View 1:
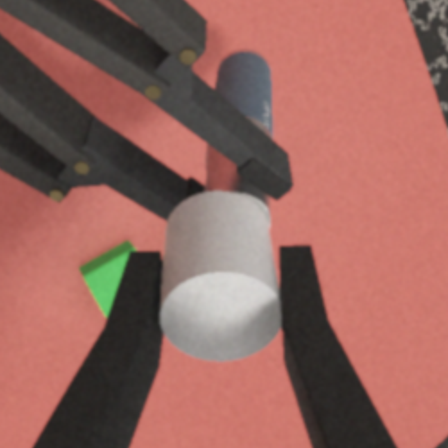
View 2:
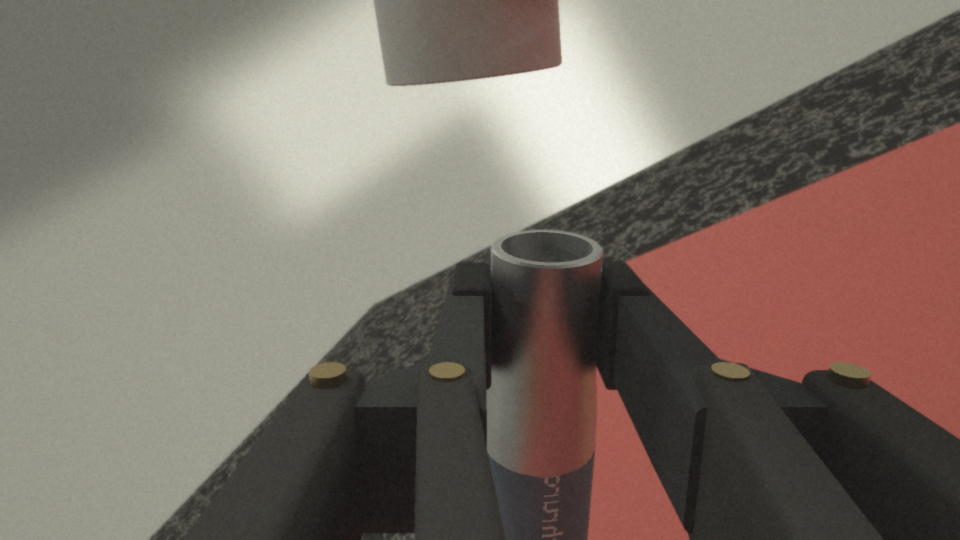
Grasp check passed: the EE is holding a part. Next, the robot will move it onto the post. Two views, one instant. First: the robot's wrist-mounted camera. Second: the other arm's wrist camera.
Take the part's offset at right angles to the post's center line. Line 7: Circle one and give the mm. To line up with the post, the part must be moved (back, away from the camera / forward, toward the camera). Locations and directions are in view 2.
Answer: Back, away from the camera, 19.6 mm
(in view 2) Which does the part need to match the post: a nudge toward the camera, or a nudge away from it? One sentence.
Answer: It needs a nudge away from the camera.
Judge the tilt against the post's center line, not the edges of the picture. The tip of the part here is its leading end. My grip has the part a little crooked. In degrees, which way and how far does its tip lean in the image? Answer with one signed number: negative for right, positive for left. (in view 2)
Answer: -6.4°
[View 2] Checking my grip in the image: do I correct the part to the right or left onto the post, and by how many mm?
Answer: Right, 13.3 mm
